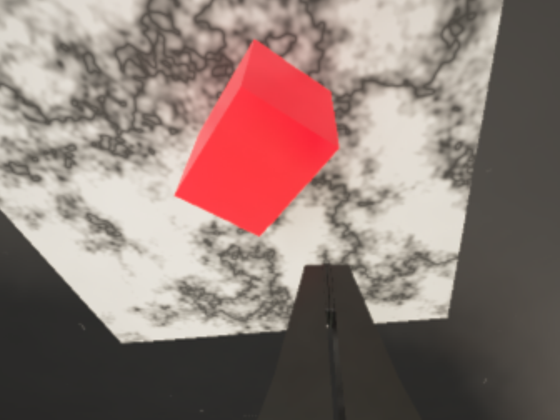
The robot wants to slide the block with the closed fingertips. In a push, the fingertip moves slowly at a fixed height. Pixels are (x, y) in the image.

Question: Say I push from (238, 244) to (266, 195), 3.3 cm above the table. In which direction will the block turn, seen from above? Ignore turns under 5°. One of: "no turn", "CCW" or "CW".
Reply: CCW
